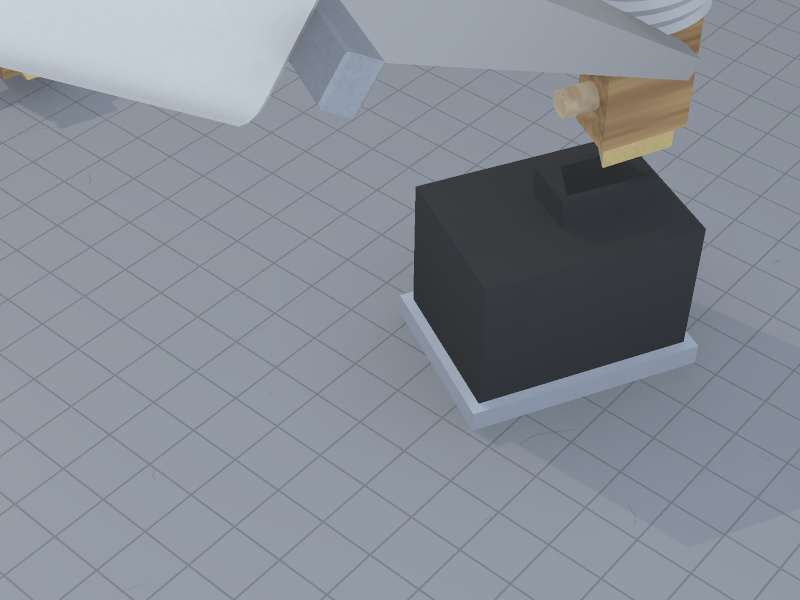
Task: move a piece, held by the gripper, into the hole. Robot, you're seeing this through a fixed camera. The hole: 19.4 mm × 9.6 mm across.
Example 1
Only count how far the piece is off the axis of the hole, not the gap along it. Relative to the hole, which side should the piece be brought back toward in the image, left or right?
Left

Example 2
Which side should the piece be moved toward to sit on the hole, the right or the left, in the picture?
left

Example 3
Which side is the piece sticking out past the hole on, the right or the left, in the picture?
right

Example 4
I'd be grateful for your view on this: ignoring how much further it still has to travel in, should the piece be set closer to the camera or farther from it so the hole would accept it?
closer

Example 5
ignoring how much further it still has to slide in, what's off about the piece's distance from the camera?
it's too far

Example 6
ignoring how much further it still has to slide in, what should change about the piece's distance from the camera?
make it closer

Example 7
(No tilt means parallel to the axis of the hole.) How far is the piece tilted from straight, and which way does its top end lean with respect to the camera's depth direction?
6 degrees, top end toward the camera
